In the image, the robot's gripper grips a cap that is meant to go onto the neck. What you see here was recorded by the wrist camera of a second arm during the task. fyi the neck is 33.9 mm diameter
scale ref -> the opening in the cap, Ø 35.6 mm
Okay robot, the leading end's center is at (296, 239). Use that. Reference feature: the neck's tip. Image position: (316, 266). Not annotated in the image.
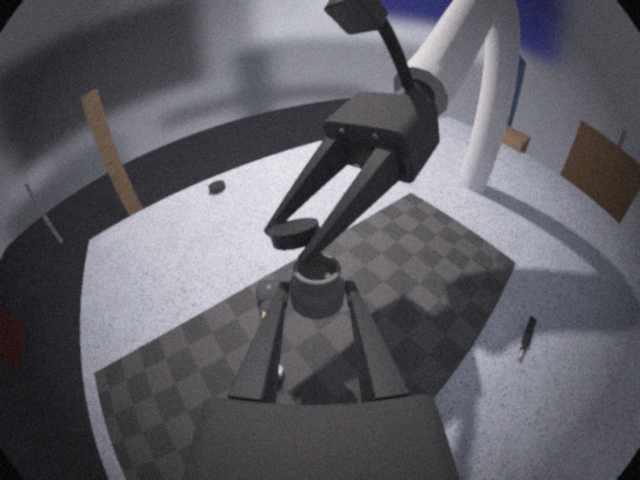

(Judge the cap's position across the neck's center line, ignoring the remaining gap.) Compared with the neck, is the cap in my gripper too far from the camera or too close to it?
It's too far from the camera.
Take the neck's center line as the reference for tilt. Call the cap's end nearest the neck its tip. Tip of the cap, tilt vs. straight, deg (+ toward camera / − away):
14°
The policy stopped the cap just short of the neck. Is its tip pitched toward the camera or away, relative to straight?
Its tip is pitched toward the camera.
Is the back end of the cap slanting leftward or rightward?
It slants leftward.
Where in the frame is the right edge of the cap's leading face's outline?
(321, 234)
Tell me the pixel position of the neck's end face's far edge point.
(315, 252)
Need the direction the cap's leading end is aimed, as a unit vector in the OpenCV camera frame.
[0.19, 0.92, 0.35]
